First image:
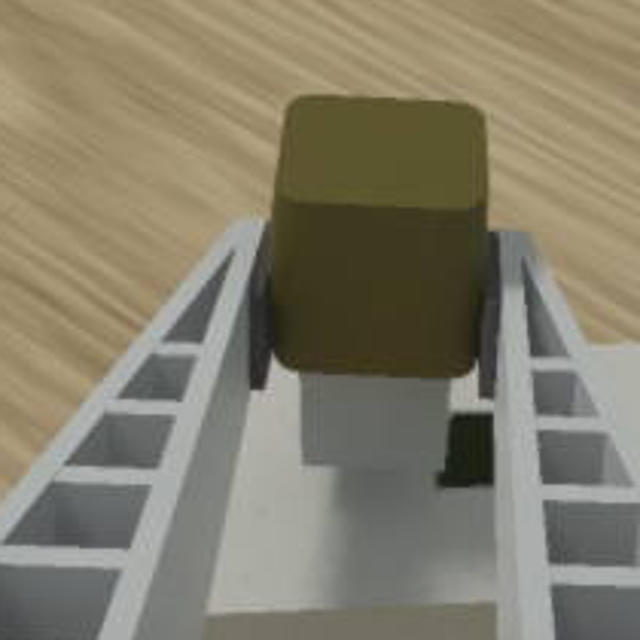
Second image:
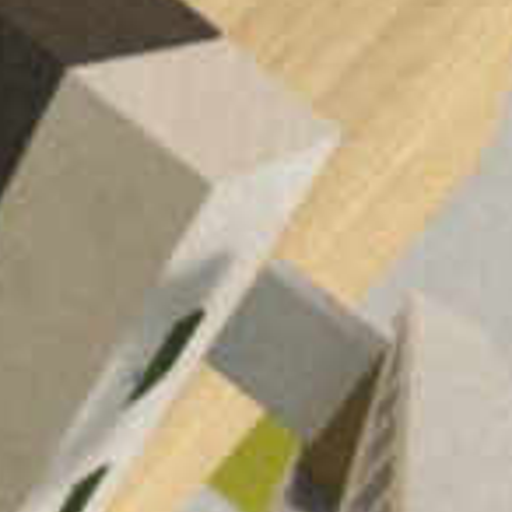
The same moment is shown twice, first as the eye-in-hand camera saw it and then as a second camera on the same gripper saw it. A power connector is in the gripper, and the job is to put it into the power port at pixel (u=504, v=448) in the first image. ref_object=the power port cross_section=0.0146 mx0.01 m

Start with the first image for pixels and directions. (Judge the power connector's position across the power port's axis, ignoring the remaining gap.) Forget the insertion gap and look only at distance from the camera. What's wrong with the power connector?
Too close to the camera.
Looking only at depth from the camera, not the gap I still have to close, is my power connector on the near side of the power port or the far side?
It's on the near side.
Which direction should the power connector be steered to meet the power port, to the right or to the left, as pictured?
It should be steered to the right.
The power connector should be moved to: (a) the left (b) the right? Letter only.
b
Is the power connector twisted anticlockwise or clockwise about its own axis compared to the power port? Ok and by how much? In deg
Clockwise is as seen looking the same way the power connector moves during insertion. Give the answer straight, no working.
Clockwise, 5°
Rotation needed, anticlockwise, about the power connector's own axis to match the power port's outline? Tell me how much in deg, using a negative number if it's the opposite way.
5
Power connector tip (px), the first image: [375, 432]
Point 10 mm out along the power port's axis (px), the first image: [510, 386]
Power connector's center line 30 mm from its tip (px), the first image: [381, 218]
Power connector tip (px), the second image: [248, 304]
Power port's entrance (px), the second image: [168, 354]
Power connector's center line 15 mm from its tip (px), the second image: [347, 383]
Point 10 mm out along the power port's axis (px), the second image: [231, 404]
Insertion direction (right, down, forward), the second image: [-0.78, -0.62, 0.03]
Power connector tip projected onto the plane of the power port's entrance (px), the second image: [212, 275]
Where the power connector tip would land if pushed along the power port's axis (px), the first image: [375, 466]
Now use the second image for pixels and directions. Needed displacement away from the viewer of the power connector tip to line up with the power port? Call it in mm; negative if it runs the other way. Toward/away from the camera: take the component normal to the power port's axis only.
8.7
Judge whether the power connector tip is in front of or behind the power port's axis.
In front
